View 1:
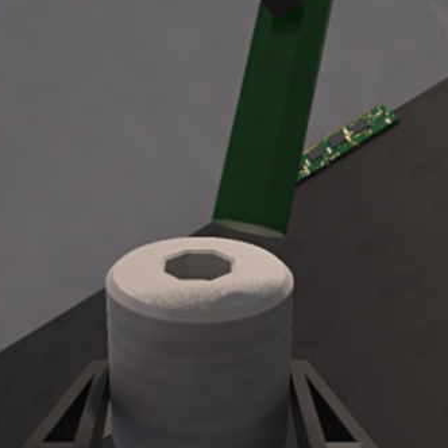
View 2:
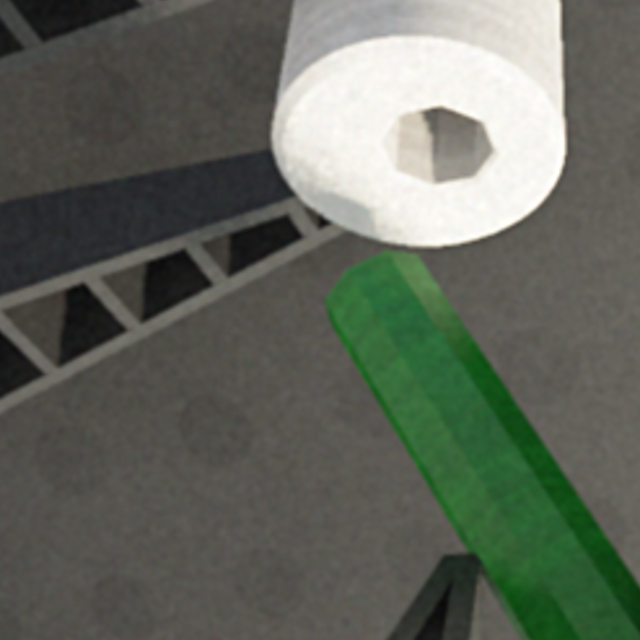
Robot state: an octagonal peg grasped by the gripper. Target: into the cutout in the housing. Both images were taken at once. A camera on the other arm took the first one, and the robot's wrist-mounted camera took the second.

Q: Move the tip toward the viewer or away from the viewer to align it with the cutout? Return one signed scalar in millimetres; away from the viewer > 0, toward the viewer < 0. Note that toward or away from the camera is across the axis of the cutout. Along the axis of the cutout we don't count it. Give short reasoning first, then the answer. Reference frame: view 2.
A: View 2: tip at (373, 289), cutout at (437, 149)
View 1: tip at (248, 228), cutout at (197, 264)
Let g be the gap along the axis, d the offset away from view 2's camera, and s the offset to the right in view 2
s ≈ -6.0 mm
In view 2 it looks 16.2 mm out along the axis: 0.7 g + 0.71 d + 0.02 s = 16.2
In view 1 it looks 5.7 mm out along the axis: 0.91 g - 0.18 d + 0.37 s = 5.7
Solving: g = 11.1 mm, d = 12.1 mm
=> -12.1
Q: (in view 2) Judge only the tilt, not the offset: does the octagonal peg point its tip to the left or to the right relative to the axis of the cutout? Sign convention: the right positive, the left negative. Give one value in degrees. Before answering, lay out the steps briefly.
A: Tip at (373, 289)
30 mm back along its center line: (505, 496)
If it were straight, that would be at (352, 525)
The difference has a component of 151.9 px to the right
At about 10.03 px/mm, that's 151.9 / 10.03 = 15.1 mm
Its rear end leans asin(15.1 / 30) = 30° that way, so its tip points to the left
=> -30
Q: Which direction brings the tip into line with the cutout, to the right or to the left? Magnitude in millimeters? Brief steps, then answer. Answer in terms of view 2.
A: Tip at (373, 289), cutout at (437, 149)
Gap along the axis ≈ 11.0 mm
Pushed straight in, it lands at (380, 217)
Its miss has a component of 51.9 px to the left
Scale that way ≈ 8.68 px/mm
Offset = 51.9 / 8.68 = 6.0 mm
=> Right, 6.0 mm
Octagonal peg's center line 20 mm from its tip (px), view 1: (273, 112)
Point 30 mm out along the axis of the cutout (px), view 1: (197, 100)
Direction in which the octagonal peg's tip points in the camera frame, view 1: [-0.22, 0.96, -0.19]
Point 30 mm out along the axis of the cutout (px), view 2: (425, 364)
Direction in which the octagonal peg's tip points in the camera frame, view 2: [-0.52, -0.66, 0.54]
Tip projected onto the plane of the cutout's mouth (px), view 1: (247, 290)
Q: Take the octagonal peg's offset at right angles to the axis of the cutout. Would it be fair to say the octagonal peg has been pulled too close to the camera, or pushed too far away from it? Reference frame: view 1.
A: pulled
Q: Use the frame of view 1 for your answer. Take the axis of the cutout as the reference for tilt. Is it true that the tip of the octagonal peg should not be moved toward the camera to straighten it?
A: Yes
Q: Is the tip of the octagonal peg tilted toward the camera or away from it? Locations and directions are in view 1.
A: toward
